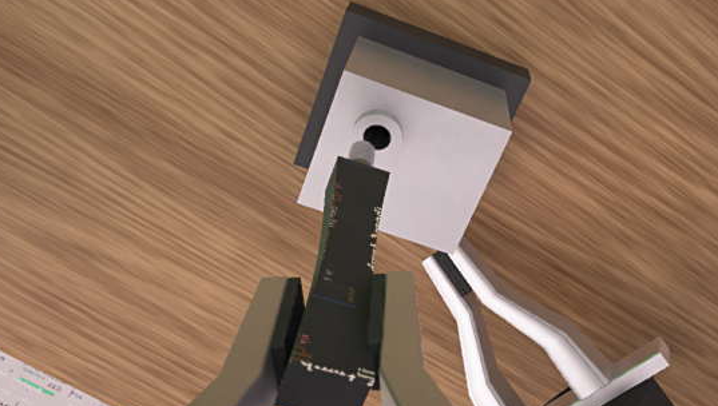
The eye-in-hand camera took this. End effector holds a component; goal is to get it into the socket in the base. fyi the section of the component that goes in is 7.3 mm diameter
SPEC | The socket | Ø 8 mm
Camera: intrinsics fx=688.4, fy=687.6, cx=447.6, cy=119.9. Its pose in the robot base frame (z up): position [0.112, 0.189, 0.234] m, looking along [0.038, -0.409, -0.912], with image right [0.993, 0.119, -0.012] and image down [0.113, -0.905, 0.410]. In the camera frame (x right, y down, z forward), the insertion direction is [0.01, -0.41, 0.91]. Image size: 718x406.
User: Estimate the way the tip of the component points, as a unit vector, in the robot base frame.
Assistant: [-0.05, 0.01, -1.00]

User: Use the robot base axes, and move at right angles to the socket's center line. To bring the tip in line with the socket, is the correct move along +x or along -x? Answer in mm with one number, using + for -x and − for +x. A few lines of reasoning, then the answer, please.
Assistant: Move right ≈ 3.1 mm, along [0.99, -0.15, 0.00]
Move to the far side ≈ 0.1 mm, along [-0.15, -0.99, 0.00]
x: 3.1 × 0.99 + 0.1 × -0.15 = 3.1 mm
Final answer: -3.1

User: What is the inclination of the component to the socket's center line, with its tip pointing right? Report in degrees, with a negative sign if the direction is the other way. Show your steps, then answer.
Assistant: Tip at (362, 151)
50 mm back along its center line: (345, 257)
If it were straight, that would be at (333, 254)
The difference has a component of 12.0 px right
At about 4.6 px/mm, that's 12.0 / 4.6 = 2.6 mm
Its back end leans asin(2.6 / 50) = 3° that way, so its tip points left
Final answer: -3

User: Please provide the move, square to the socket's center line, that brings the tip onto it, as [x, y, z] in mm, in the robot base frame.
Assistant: [3.0, -0.6, 0.0]
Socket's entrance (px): (377, 137)
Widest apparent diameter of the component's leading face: 26 px
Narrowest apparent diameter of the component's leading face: 23 px
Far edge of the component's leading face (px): (359, 162)
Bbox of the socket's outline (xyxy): [363, 125, 390, 149]
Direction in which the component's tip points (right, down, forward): [-0.04, -0.42, 0.91]
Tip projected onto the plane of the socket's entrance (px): (367, 134)
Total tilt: 3 degrees
